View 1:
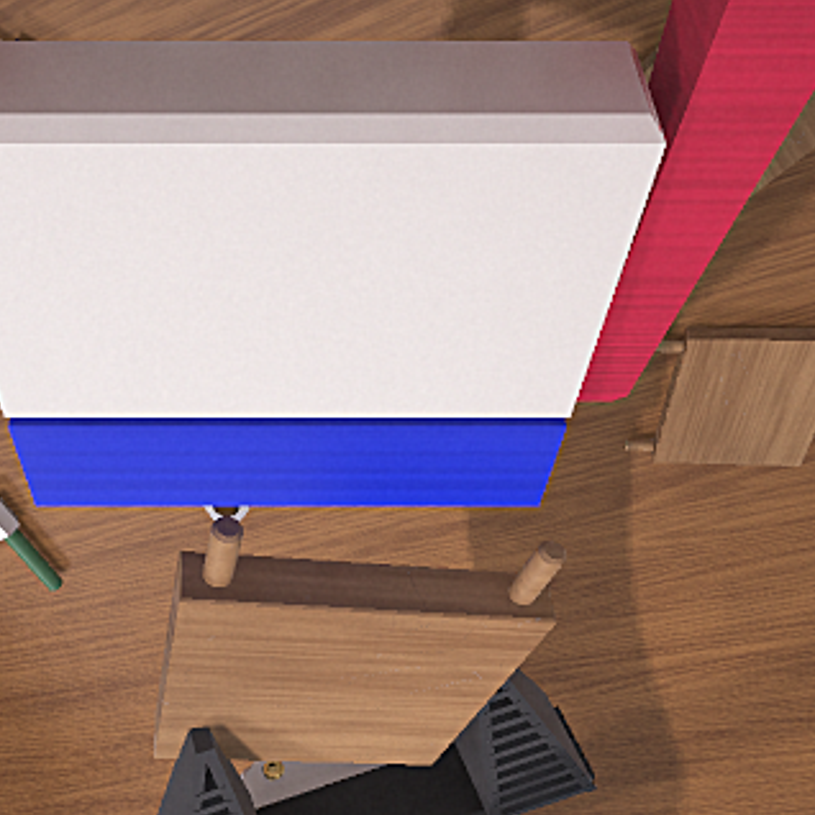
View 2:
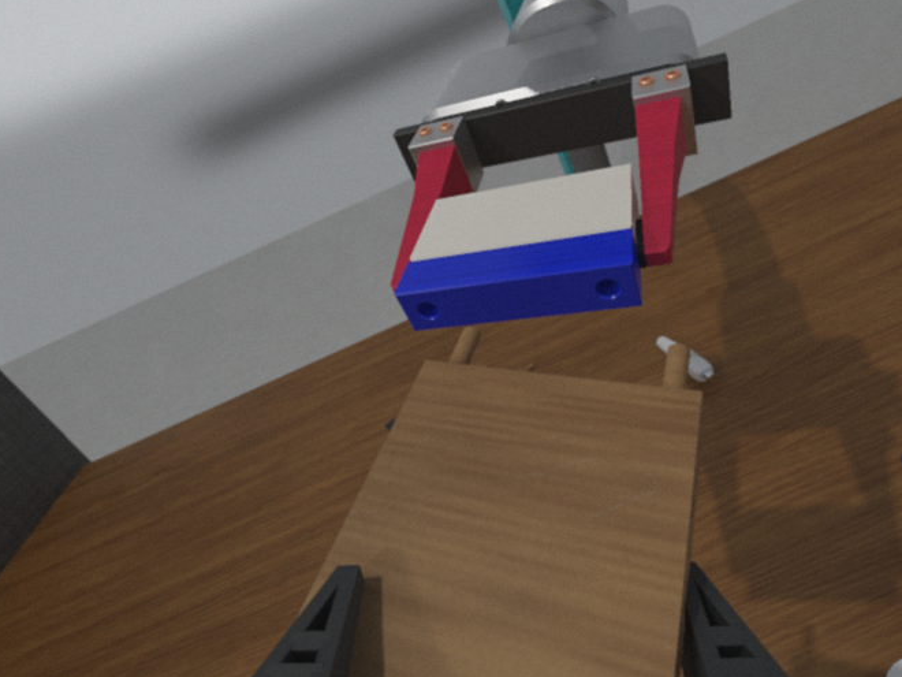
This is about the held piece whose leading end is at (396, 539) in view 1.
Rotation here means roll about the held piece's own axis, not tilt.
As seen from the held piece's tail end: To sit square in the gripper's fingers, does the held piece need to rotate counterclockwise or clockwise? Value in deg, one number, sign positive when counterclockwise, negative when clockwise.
-15.0

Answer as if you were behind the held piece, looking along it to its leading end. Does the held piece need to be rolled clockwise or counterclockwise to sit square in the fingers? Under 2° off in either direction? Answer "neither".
clockwise

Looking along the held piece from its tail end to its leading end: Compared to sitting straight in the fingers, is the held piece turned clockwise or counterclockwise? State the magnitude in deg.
15.0° counterclockwise
